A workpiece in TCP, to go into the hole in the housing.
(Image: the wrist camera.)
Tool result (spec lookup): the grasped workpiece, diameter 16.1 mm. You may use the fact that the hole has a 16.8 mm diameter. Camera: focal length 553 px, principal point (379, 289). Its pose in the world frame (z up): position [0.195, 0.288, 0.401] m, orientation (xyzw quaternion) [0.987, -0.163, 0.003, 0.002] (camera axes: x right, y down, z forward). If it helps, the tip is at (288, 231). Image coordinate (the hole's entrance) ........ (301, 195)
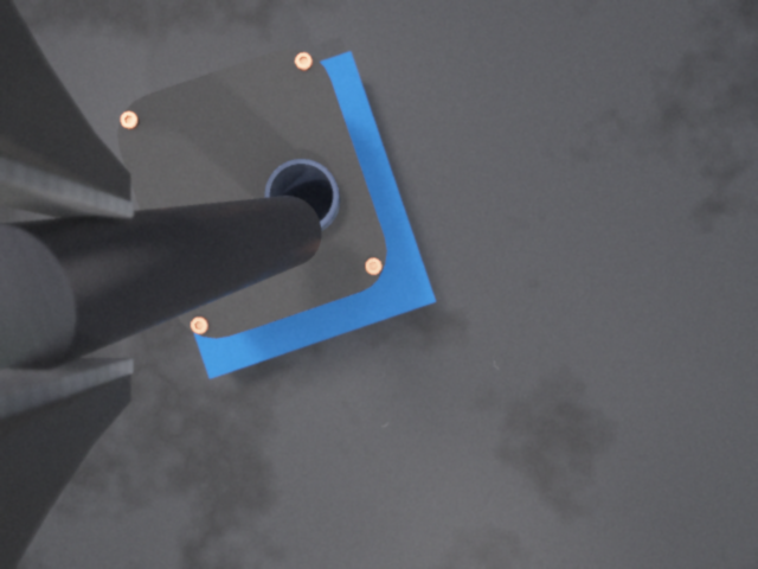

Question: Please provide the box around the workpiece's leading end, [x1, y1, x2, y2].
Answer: [255, 195, 321, 266]

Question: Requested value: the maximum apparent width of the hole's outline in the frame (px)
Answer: 64 px

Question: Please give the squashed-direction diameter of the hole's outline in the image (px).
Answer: 63 px

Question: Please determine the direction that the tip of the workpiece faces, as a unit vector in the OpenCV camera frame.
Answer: [0.24, -0.20, 0.95]

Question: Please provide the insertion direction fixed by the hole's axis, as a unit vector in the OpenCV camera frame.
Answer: [-0.01, 0.00, 1.00]

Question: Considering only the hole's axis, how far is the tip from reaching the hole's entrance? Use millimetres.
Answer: Hard to tell from nearly end-on: about 9 to 25 mm. A look from the side would settle it.

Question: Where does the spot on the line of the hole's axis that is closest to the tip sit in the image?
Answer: (289, 181)

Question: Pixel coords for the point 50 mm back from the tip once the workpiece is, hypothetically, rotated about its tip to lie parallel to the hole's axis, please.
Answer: (230, 194)

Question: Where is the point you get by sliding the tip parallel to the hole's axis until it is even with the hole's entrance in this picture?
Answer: (300, 239)

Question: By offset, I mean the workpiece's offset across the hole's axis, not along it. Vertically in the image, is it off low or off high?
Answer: Low

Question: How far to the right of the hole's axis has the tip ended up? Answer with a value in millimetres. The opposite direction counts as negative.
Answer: 0

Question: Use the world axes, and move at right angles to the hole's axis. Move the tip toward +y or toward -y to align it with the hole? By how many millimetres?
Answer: +y, 11 mm

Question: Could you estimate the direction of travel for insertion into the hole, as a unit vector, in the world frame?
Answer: [0.00, 0.00, -1.00]

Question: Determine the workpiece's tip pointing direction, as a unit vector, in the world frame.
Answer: [0.30, 0.11, -0.95]

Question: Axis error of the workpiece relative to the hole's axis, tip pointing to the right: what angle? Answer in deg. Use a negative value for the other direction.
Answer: 14

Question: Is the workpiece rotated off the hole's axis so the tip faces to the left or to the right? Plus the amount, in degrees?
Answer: right, 14°

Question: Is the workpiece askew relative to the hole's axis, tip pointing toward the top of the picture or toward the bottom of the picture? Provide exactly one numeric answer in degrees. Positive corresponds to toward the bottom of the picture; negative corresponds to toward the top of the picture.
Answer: -11
